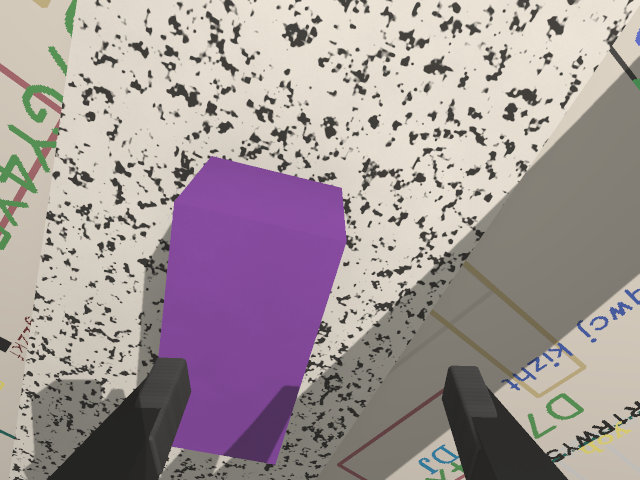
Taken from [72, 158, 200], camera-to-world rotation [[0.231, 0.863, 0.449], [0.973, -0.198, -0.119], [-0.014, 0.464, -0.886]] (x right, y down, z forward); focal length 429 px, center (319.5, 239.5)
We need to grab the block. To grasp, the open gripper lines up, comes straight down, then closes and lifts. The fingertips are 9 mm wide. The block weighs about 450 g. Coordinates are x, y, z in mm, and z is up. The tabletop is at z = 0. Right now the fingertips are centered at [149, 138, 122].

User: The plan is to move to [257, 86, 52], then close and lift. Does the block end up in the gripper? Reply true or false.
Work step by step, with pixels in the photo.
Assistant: Open fingertips: [210, 440] and [331, 443]
Their height above the table: 52 mm
Way in: a finger hits the block at [205, 441].
Answer: false

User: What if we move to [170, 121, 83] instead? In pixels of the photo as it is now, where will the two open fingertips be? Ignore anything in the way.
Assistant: [200, 343] and [377, 347]

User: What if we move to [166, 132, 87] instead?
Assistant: [220, 336] and [406, 341]

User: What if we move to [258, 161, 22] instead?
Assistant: [350, 376] and [462, 379]

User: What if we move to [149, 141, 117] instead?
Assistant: [208, 358] and [453, 364]

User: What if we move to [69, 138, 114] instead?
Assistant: [41, 22] and [388, 31]

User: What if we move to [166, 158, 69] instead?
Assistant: [298, 292] and [469, 296]
